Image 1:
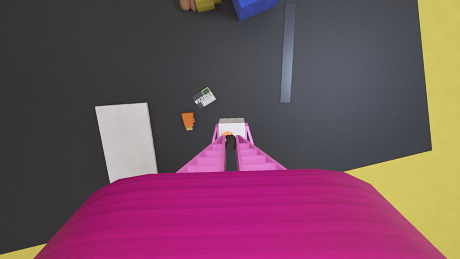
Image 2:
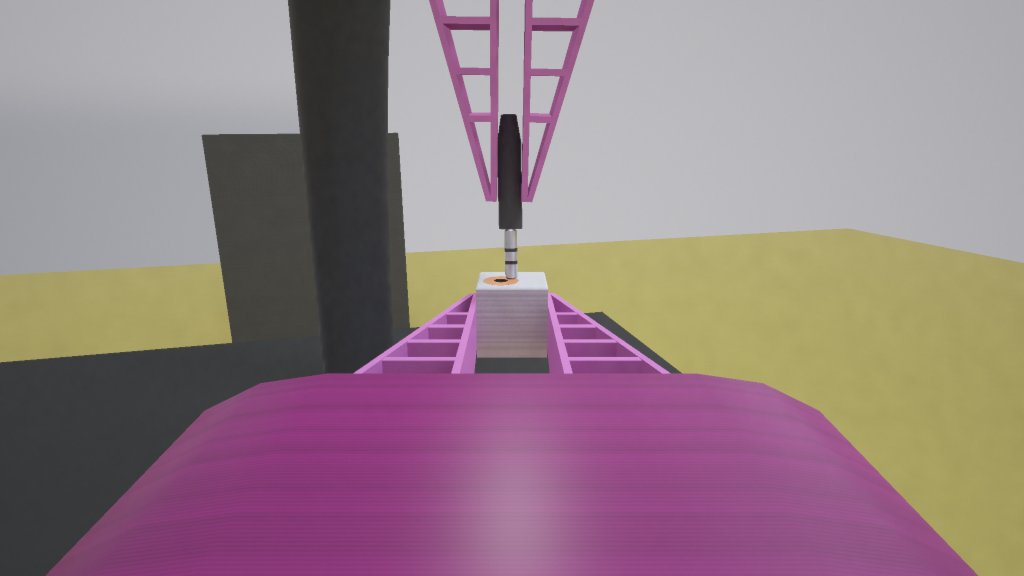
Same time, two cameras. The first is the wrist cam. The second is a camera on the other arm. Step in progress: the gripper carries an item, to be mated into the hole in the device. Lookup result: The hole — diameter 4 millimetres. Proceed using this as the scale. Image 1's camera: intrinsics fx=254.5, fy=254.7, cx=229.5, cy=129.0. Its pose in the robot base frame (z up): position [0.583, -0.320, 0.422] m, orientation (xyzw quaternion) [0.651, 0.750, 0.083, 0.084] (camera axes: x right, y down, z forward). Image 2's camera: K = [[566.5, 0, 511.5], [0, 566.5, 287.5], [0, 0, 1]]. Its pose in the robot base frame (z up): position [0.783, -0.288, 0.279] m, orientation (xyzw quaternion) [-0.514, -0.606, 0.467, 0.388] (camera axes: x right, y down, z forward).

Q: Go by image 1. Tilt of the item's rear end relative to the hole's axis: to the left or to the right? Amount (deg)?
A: left, 1°

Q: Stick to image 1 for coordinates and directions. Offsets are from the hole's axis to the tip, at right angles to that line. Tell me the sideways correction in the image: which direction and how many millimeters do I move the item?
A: Left, 3 mm

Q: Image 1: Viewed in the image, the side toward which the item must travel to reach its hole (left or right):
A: Left

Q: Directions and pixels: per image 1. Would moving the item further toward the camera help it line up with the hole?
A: No

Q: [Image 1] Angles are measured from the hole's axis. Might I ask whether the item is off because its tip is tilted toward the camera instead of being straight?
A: No

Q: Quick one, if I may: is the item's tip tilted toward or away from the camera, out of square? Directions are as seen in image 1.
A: Away
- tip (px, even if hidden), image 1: [231, 136]
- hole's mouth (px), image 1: [227, 137]
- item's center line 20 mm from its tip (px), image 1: [231, 140]
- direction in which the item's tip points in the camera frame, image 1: [0.03, -0.12, 0.99]
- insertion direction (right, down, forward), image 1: [0.01, -0.23, 0.97]
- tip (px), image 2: [511, 278]
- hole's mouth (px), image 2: [500, 280]
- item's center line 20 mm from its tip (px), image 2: [510, 206]
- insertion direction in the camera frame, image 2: [0.00, 0.96, 0.26]
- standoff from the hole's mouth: 0 mm
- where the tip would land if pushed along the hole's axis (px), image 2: [511, 279]
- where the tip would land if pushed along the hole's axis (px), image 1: [231, 136]
